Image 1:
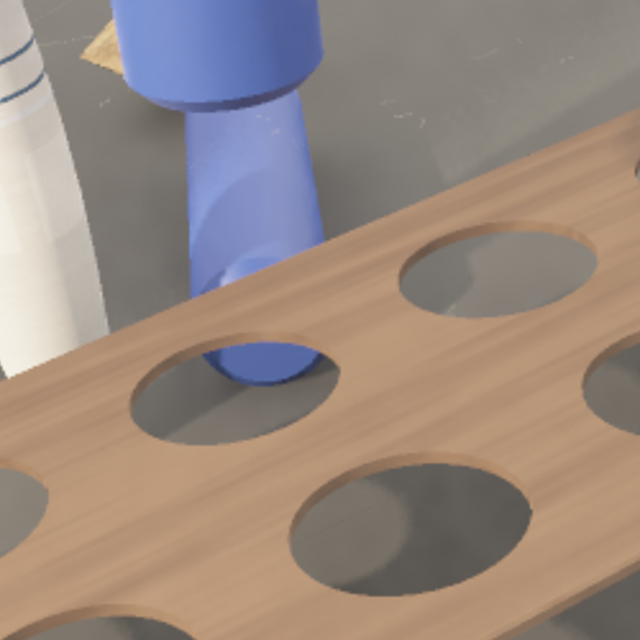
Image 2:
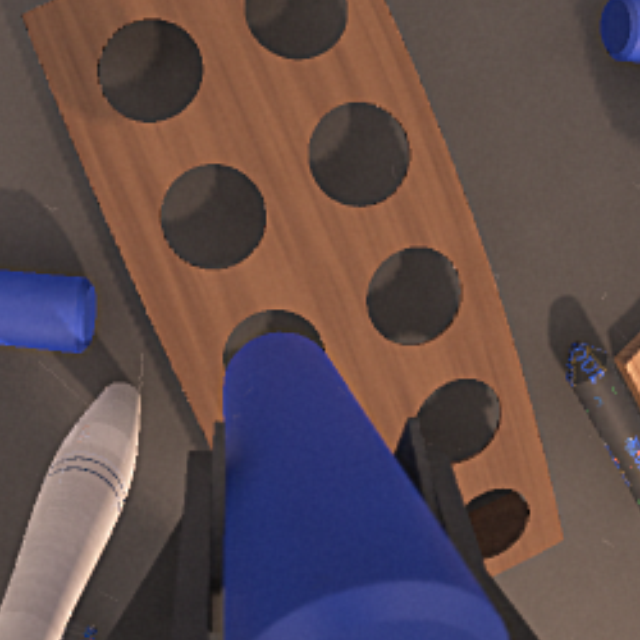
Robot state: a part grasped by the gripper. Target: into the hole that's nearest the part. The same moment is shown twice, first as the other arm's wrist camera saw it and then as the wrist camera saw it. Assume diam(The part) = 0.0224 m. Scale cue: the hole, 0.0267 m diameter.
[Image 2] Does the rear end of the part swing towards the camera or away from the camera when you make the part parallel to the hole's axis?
Away

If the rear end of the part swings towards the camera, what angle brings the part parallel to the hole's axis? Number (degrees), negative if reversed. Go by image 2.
-4

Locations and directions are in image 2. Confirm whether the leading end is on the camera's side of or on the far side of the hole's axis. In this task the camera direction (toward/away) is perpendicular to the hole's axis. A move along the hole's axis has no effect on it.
Camera's side

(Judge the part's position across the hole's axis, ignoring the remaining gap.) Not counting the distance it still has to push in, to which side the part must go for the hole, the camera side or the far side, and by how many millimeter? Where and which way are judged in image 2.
To the far side, 7 mm.
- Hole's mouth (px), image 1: [234, 385]
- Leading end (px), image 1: [226, 80]
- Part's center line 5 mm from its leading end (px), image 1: [220, 36]
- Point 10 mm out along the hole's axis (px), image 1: [217, 314]
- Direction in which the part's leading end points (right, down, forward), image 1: [0.08, 0.79, 0.60]
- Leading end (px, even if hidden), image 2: [279, 383]
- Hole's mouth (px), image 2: [274, 358]
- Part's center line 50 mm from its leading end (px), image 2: [312, 493]
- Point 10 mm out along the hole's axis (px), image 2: [277, 371]
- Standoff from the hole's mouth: 37 mm
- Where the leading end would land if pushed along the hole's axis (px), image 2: [266, 332]
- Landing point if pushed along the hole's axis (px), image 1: [288, 365]
